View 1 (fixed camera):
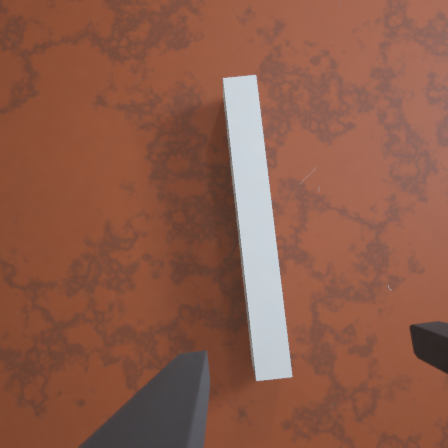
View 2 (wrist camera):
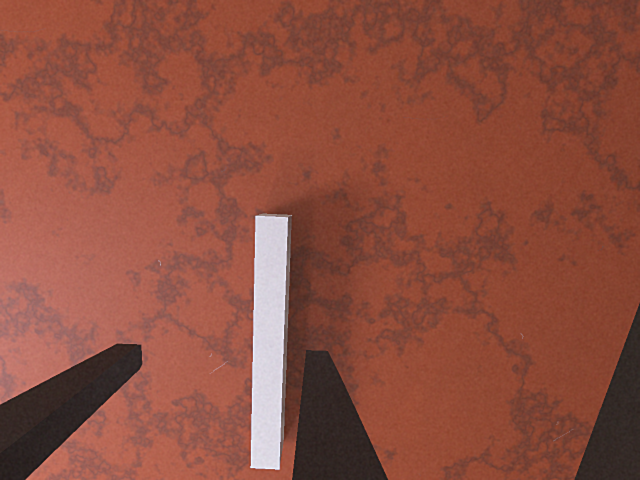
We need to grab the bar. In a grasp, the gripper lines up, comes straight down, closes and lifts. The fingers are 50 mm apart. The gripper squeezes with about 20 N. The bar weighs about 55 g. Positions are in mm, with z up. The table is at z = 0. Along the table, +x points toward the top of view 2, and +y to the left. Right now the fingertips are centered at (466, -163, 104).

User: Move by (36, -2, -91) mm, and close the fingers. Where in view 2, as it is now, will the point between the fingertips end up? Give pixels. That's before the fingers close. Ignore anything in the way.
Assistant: (275, 217)

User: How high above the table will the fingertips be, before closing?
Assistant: 13 mm

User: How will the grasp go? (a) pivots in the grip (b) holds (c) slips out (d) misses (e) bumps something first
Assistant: b
